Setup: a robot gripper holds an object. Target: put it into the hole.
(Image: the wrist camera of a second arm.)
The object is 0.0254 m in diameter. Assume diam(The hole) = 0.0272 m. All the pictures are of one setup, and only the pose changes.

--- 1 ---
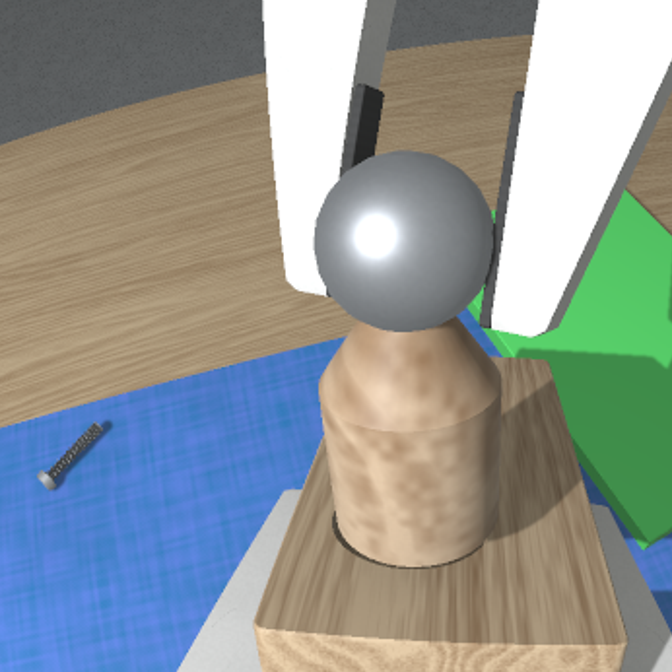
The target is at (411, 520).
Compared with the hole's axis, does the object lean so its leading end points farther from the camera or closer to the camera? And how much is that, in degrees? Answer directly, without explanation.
7.8 degrees farther
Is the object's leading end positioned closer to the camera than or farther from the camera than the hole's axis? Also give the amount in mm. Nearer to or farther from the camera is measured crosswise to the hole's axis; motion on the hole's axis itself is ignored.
7.4 mm closer

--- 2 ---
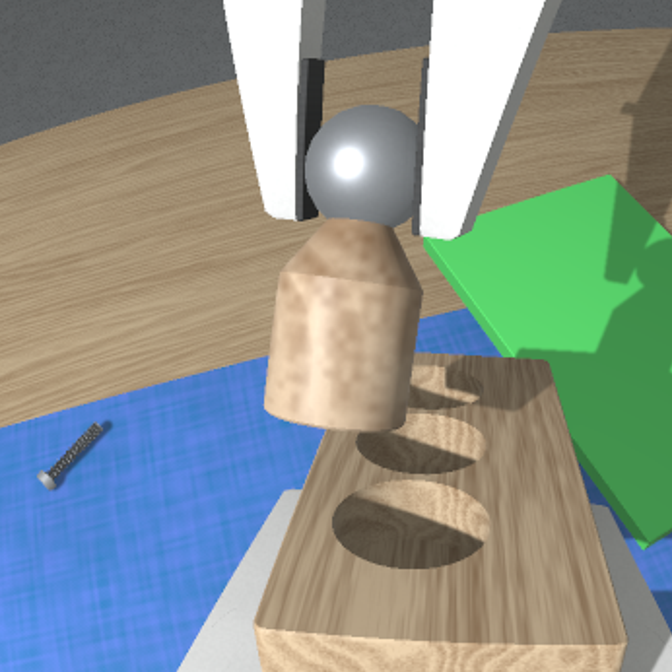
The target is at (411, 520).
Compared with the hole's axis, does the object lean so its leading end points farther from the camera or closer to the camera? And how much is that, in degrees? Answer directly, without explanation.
15.7 degrees closer
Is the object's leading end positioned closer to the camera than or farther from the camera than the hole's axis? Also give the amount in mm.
12.9 mm farther

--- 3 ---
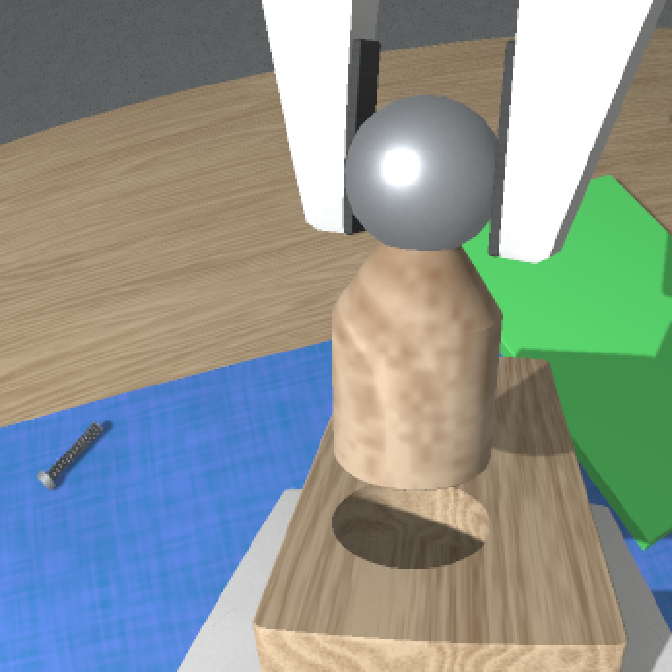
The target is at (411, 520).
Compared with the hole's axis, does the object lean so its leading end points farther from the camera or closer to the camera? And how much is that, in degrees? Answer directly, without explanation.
0.0 degrees
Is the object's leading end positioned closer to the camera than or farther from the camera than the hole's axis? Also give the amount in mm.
0.0 mm

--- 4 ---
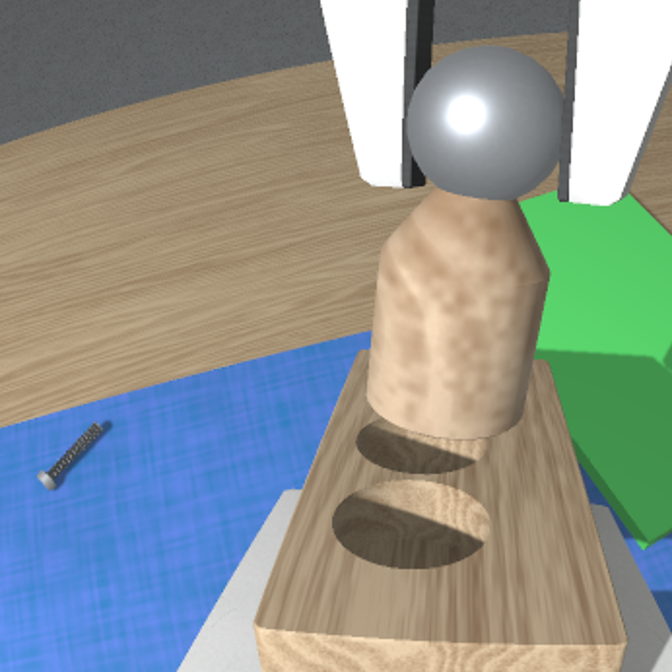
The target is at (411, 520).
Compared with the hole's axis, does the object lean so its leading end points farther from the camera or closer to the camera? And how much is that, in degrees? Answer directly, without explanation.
2.9 degrees farther
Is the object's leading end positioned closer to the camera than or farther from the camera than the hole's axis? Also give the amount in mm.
3.0 mm farther

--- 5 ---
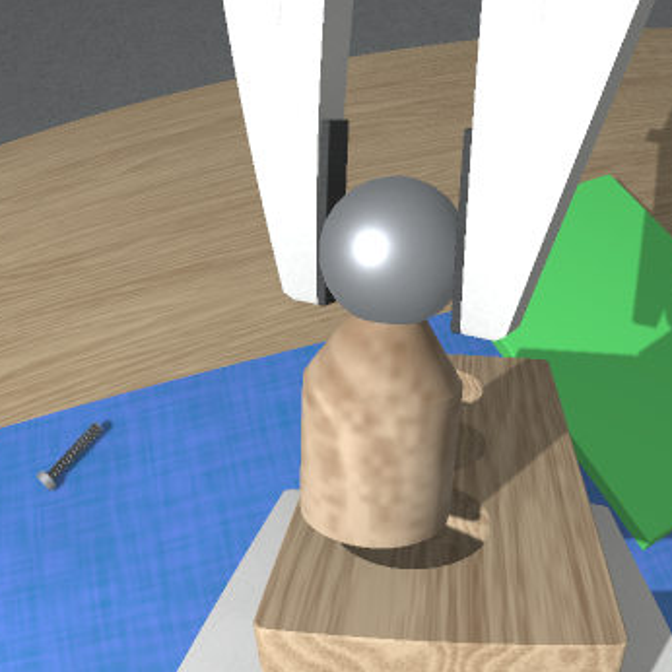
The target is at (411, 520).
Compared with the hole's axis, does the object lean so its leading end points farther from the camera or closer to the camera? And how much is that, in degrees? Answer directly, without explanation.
3.8 degrees closer
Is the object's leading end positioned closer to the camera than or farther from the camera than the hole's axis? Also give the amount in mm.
1.1 mm farther

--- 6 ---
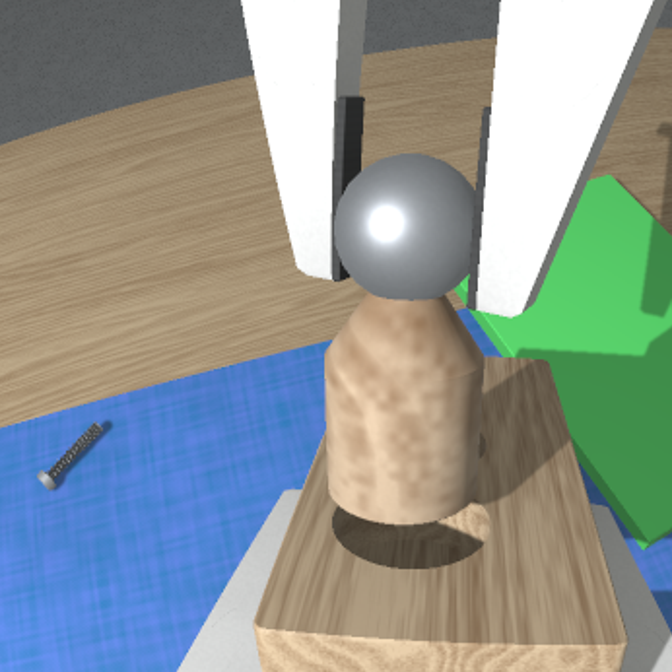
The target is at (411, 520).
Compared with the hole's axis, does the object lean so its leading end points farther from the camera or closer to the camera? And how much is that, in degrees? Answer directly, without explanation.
2.3 degrees closer
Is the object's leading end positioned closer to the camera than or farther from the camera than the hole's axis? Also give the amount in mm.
3.2 mm farther
